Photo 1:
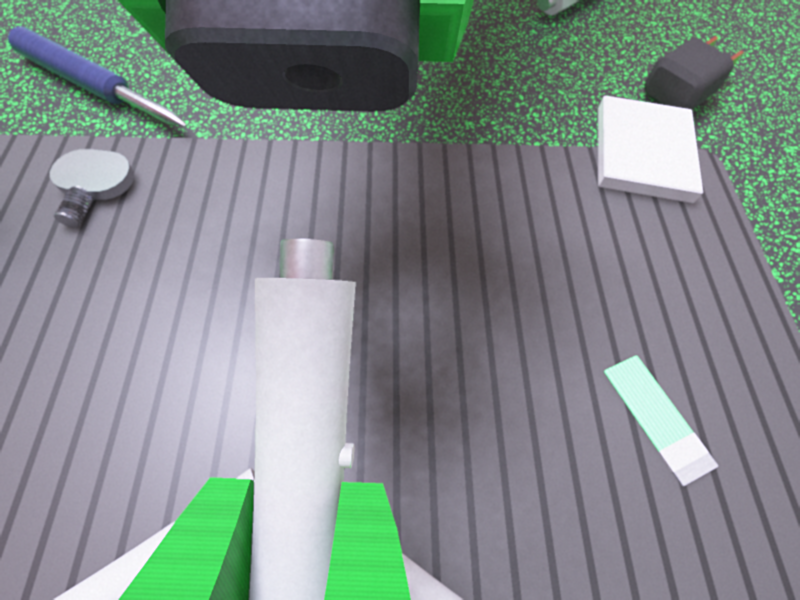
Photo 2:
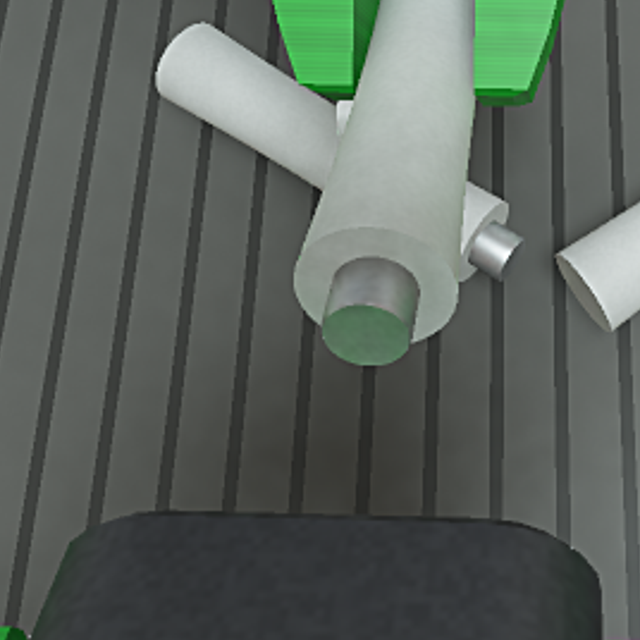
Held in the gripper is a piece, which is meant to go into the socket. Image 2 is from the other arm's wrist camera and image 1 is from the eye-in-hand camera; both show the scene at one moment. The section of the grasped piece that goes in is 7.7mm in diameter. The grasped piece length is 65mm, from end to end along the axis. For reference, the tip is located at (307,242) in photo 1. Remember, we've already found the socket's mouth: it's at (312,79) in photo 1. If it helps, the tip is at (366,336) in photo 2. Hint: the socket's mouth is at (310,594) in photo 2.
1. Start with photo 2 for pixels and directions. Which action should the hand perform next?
It's lined up and straight, so push it straight in.
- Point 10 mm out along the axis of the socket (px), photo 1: (310,147)
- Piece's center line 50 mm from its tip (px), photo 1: (296,585)
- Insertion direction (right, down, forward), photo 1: [0.03, -1.00, 0.01]
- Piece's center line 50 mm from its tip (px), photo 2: (431,29)
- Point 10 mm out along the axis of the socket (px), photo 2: (336,471)
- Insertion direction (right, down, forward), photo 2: [-0.02, 0.63, -0.78]
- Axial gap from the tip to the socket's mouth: 23.8 mm
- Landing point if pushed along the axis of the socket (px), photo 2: (311,595)
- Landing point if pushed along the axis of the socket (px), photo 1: (312,79)
